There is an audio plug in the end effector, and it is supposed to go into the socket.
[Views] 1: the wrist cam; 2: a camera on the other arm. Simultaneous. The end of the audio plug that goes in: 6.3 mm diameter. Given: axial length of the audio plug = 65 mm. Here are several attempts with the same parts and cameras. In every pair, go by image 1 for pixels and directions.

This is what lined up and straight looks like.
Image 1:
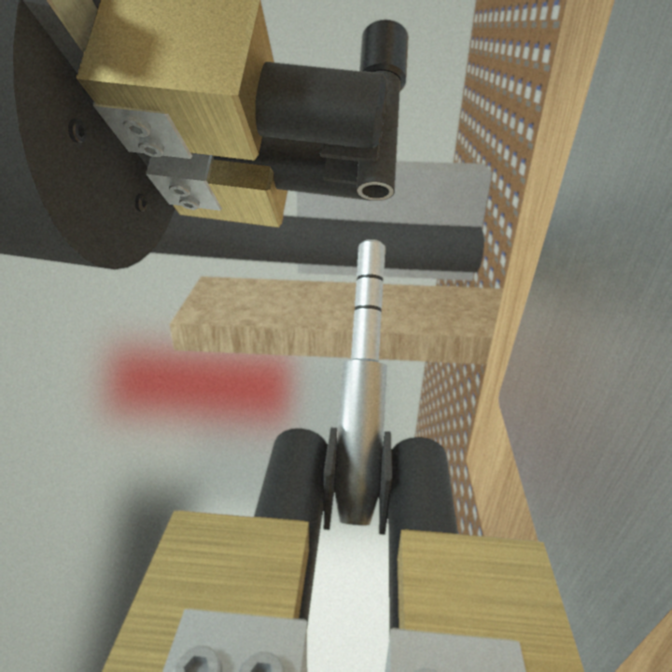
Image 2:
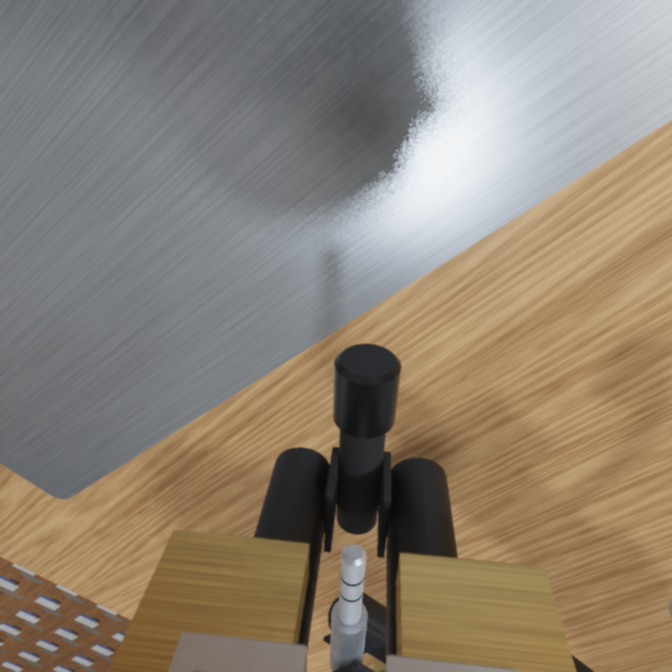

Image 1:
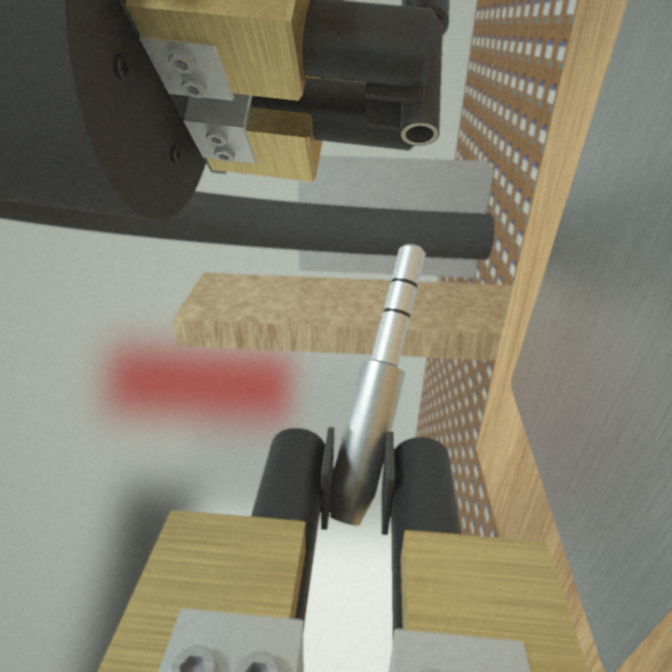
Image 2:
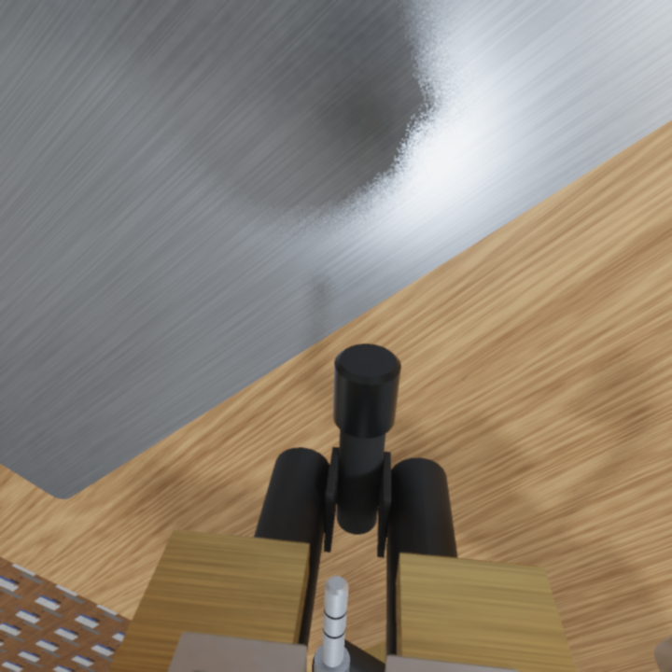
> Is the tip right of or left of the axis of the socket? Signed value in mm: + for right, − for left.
-0.4
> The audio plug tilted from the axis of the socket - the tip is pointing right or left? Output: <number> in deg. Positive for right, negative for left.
11
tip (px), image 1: (413, 248)
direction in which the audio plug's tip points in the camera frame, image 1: [0.26, -0.95, 0.20]

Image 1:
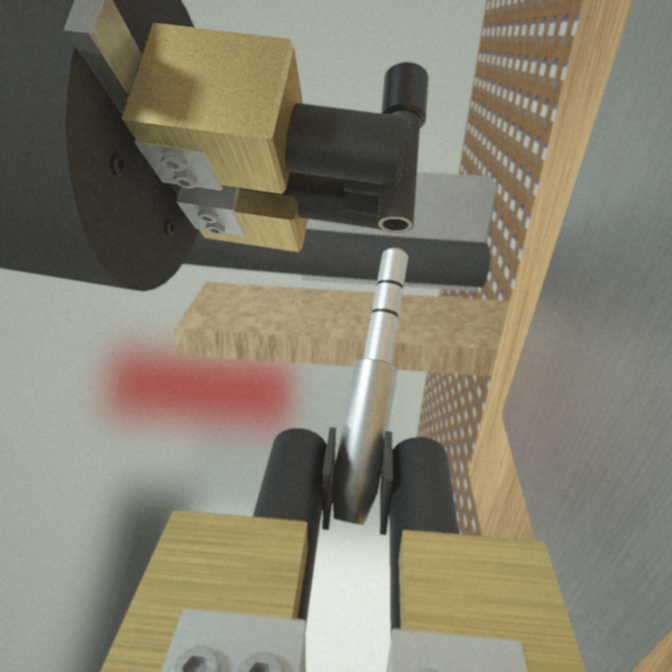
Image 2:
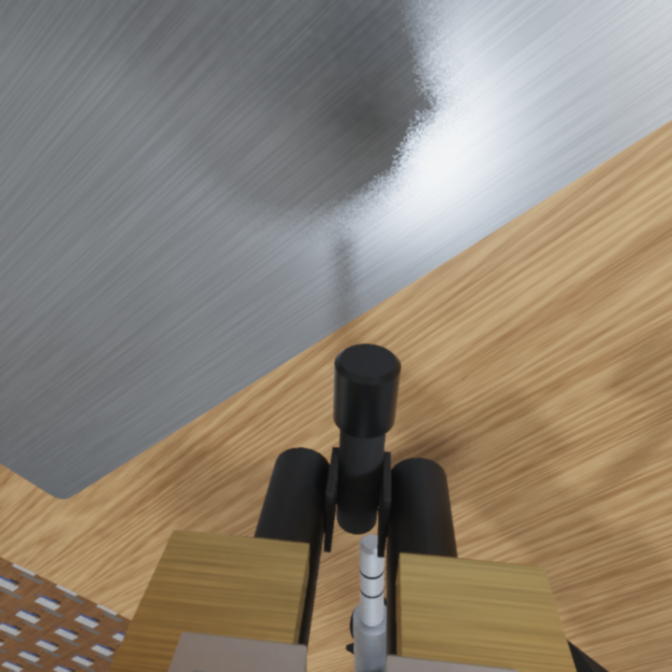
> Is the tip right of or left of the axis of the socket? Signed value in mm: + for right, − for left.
0.7
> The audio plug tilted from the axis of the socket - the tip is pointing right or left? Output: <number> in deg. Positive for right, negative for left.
5
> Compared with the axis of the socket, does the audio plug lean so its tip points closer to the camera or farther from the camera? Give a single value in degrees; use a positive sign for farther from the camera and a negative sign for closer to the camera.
4
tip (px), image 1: (395, 252)
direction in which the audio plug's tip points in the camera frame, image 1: [0.19, -0.94, 0.29]

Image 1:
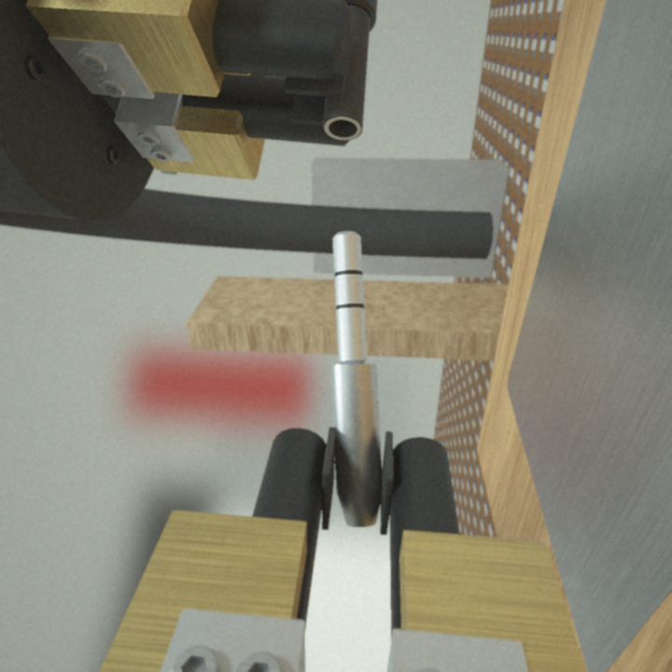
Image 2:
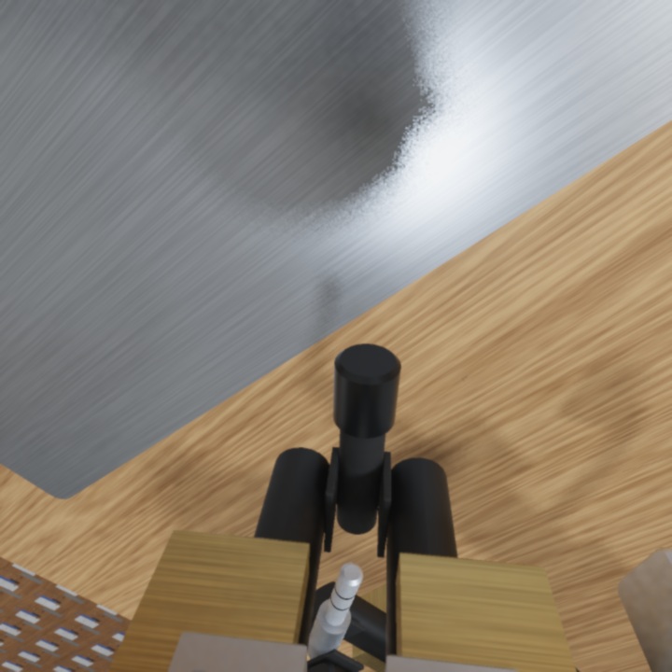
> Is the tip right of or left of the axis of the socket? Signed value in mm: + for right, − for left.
2.8
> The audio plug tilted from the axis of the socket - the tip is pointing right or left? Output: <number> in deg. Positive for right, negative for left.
-7
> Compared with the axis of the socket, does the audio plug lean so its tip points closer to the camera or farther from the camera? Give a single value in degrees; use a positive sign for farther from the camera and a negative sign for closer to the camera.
-8
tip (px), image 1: (346, 234)
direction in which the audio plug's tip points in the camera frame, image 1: [-0.05, -1.00, 0.08]

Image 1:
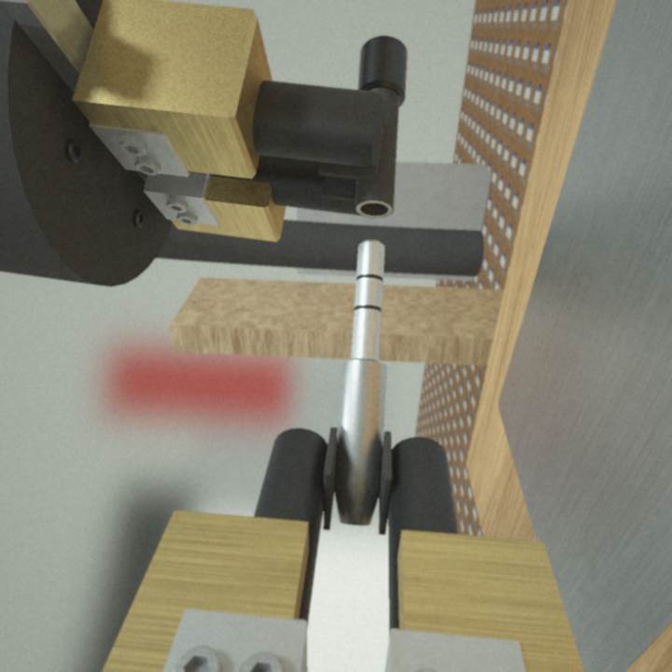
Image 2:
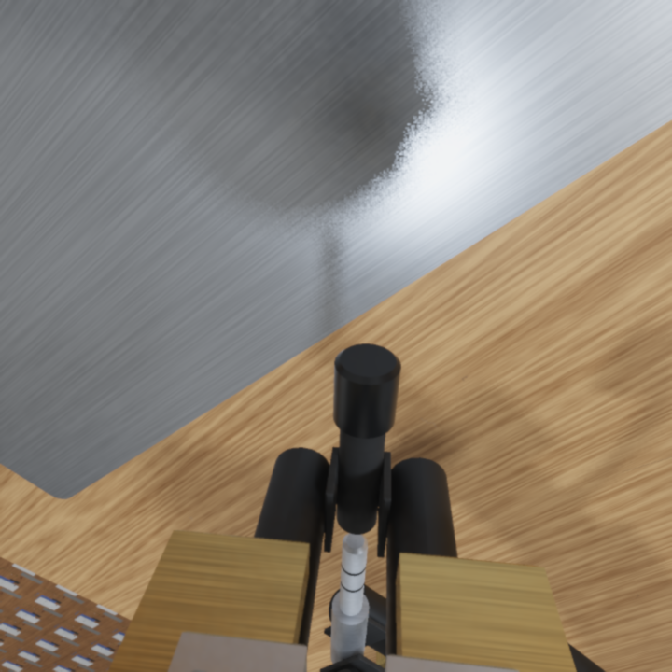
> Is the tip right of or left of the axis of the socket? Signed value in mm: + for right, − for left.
-0.1
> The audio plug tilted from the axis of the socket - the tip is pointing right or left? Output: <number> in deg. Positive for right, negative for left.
0
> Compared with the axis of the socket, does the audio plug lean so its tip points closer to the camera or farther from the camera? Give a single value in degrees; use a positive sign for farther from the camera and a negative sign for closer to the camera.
0
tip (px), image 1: (371, 243)
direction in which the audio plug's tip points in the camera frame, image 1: [0.07, -0.97, 0.22]
